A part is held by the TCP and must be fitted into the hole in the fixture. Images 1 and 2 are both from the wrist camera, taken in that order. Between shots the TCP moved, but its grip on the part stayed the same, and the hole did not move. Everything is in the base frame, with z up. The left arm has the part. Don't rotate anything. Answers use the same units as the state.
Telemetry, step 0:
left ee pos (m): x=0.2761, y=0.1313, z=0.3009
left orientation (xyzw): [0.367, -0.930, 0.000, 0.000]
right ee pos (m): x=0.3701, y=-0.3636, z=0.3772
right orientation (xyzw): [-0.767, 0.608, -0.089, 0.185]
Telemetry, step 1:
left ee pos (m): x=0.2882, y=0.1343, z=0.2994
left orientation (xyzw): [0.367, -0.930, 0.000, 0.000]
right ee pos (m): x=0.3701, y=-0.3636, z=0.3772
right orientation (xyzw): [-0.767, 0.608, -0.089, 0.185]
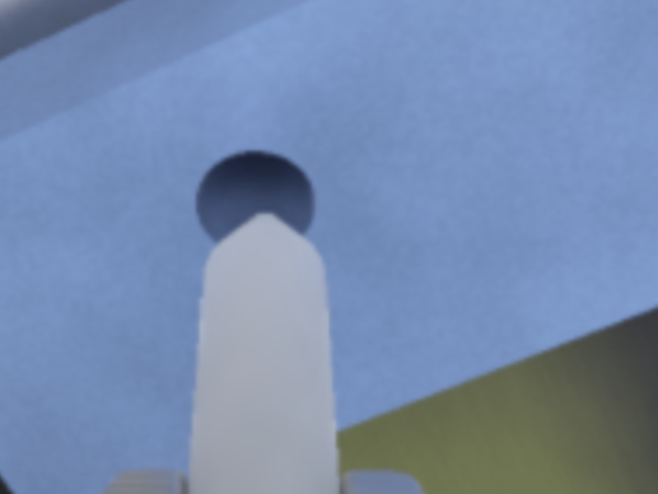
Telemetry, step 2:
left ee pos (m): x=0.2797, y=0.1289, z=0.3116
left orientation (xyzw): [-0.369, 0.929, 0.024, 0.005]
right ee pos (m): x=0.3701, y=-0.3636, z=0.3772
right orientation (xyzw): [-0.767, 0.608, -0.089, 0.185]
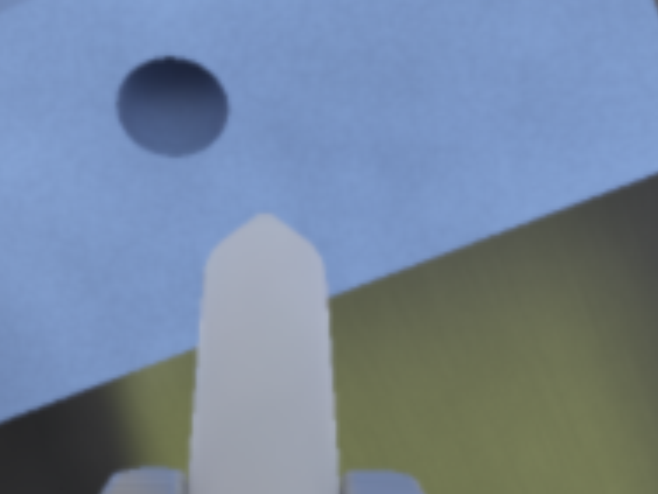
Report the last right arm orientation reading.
[-0.767, 0.608, -0.089, 0.185]
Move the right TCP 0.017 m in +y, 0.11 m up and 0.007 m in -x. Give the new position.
x=0.3631, y=-0.3466, z=0.4872
